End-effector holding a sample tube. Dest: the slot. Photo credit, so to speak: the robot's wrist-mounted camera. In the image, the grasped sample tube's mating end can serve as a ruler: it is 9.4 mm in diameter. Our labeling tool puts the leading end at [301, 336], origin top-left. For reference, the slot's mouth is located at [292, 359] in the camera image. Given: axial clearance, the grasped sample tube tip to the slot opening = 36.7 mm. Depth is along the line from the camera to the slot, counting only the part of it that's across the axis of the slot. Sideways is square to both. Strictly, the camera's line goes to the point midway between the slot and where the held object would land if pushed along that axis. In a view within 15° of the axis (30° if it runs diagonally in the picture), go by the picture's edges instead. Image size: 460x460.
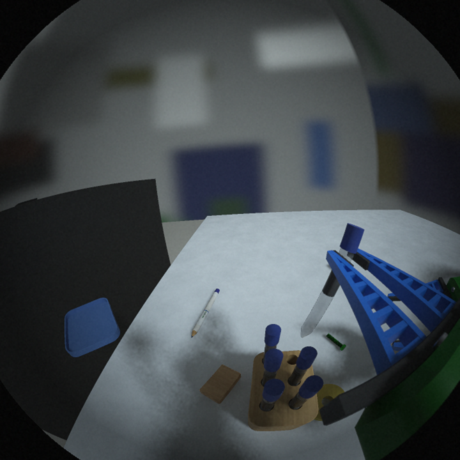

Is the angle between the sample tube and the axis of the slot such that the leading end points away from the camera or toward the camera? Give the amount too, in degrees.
9° toward
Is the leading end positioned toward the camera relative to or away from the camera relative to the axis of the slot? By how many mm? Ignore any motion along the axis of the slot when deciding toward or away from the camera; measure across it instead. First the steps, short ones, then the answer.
Leading end at [301, 336], slot at [292, 359]
Gap along the axis ≈ 36.7 mm
Pushed straight in, it lands at [293, 359]
Its miss has a component of 0.9 px away from the camera
Scale that way ≈ 0.92 px/mm
Offset = 0.9 / 0.92 = 1.0 mm
So: 1.0 mm away
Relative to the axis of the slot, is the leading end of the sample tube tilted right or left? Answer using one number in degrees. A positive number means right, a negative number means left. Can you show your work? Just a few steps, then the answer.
Leading end at [301, 336]
50 mm back along its center line: [332, 283]
If it were straight, that would be at [315, 285]
The difference has a component of 16.8 px right
At about 1.57 px/mm, that's 16.8 / 1.57 = 10.7 mm
Its upper end leans asin(10.7 / 50) = 12° that way, so its leading end points left
So: -12
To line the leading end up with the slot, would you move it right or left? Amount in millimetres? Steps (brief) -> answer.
Leading end at [301, 336], slot at [292, 359]
Gap along the axis ≈ 36.7 mm
Pushed straight in, it lands at [293, 359]
Its miss has a component of 0.7 px right
Scale that way ≈ 1.06 px/mm
Offset = 0.7 / 1.06 = 0.7 mm
So: 0.7 mm left
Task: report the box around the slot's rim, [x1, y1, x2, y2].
[286, 354, 298, 364]
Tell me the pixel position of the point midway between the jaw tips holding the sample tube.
[341, 252]
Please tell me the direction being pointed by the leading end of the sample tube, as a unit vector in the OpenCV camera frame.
[-0.19, 0.94, 0.29]
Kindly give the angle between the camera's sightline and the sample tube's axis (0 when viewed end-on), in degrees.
48
